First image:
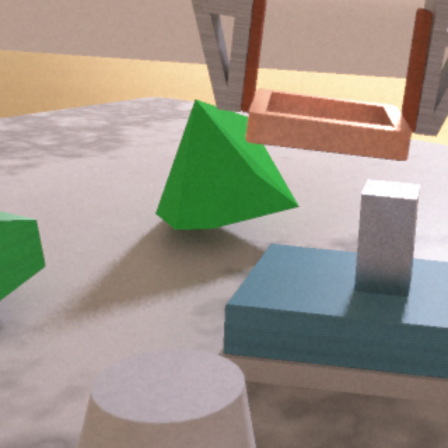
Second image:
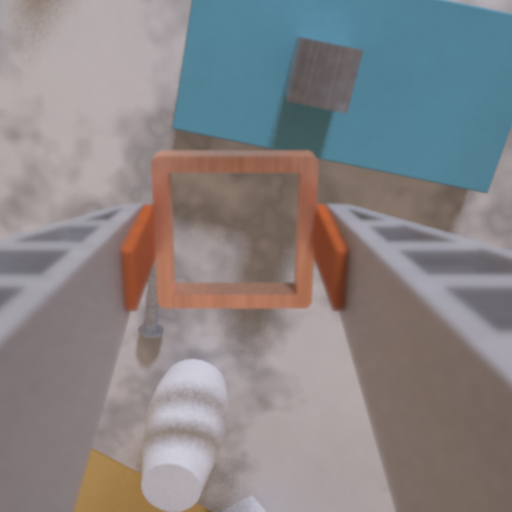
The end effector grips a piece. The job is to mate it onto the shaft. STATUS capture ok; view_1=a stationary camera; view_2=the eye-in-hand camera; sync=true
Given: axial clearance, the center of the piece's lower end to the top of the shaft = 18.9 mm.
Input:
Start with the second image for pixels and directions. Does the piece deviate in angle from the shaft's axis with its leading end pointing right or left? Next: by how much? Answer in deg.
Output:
left, 4 deg

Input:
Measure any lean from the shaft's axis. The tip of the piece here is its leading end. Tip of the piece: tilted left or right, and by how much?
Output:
Left by 4°

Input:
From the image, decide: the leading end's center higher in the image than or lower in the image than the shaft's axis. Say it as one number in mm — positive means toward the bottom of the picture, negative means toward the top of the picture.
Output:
29

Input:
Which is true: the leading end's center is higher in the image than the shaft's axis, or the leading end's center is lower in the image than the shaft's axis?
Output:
lower

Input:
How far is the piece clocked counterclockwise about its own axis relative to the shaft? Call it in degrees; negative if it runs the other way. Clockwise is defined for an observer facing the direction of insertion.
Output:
11

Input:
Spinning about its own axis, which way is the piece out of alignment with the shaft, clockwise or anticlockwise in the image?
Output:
It's out anticlockwise.

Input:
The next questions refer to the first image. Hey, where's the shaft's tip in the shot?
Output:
(391, 189)

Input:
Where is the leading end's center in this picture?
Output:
(325, 136)

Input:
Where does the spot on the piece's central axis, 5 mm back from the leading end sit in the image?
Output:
(329, 113)

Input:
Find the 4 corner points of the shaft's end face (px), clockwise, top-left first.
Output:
(367, 180), (419, 185), (416, 198), (361, 193)

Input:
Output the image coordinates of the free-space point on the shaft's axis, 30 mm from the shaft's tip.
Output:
(401, 73)

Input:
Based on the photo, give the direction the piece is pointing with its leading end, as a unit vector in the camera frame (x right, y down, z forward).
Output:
[-0.15, 0.98, 0.15]

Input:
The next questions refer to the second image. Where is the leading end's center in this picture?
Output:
(234, 226)

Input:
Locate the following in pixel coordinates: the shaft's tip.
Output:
(324, 76)

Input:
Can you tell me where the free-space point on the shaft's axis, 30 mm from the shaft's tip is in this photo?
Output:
(338, 88)

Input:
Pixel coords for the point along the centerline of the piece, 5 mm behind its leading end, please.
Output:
(234, 234)

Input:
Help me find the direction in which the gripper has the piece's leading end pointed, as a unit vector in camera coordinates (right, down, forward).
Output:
[0.00, -0.34, 0.94]

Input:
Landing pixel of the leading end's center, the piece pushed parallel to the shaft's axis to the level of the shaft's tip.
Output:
(240, 201)

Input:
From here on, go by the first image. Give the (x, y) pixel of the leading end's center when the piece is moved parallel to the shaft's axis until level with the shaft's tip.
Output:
(320, 220)
